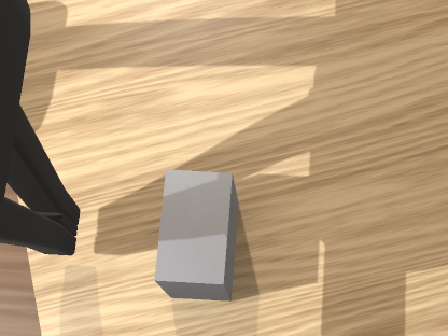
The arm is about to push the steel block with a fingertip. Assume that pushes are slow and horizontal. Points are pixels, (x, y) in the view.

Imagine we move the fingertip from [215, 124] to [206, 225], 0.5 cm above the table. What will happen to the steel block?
It slides along with almost no turn.
